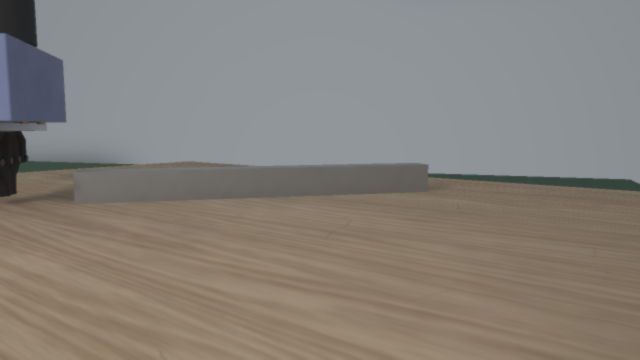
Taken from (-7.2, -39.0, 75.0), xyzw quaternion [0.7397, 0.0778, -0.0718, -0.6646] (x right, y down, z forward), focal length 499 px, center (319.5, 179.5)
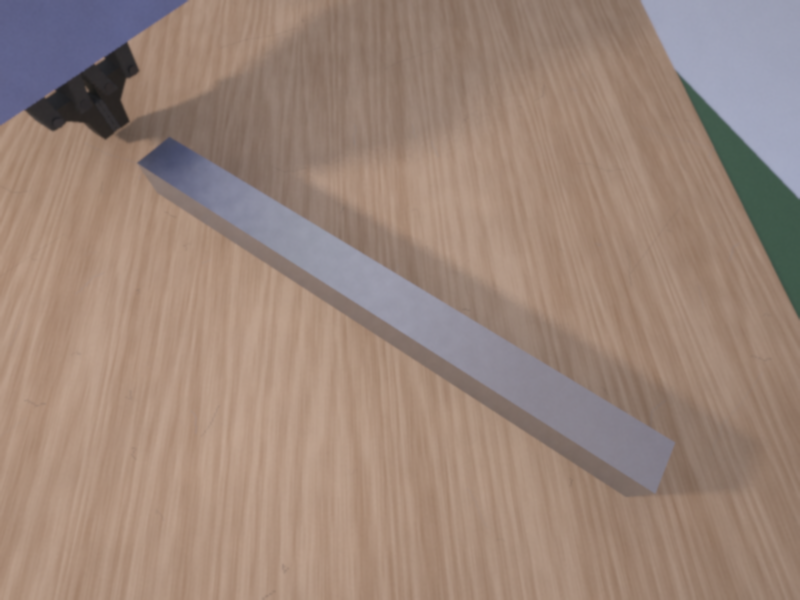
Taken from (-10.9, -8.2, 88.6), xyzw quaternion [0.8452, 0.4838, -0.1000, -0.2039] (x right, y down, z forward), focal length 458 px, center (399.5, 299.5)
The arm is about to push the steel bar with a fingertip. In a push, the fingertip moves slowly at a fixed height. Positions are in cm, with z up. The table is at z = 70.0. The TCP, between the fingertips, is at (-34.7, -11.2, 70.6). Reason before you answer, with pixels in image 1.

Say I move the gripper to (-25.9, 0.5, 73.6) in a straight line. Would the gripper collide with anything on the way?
Path of the gripper's tip: (3, 195) to (202, 144)
Height above the table: 0.6 cm to 3.6 cm
Nothing is in the way.
Answer: No.
